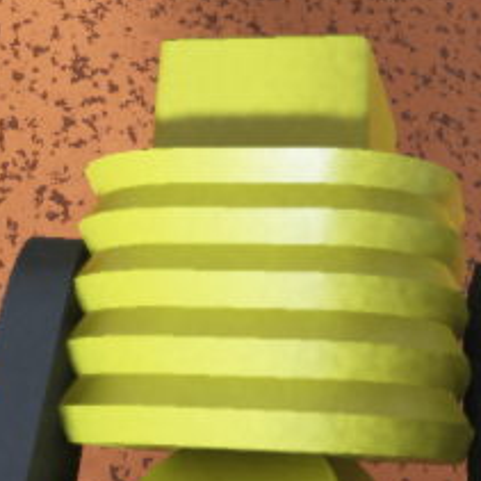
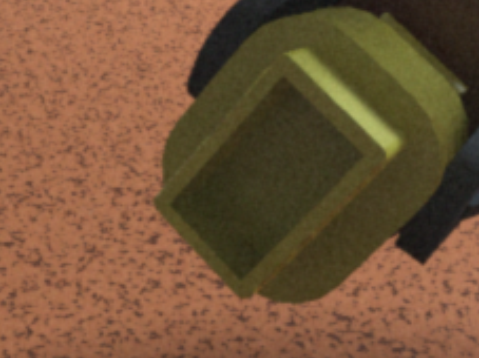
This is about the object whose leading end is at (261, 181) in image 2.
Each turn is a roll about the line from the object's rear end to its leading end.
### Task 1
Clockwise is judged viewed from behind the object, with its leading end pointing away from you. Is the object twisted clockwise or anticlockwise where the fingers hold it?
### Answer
Anticlockwise

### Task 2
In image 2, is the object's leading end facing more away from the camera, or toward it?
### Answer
Toward

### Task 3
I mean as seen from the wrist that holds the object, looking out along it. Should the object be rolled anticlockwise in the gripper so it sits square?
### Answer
No

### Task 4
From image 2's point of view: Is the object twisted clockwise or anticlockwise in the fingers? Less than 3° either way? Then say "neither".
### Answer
Clockwise
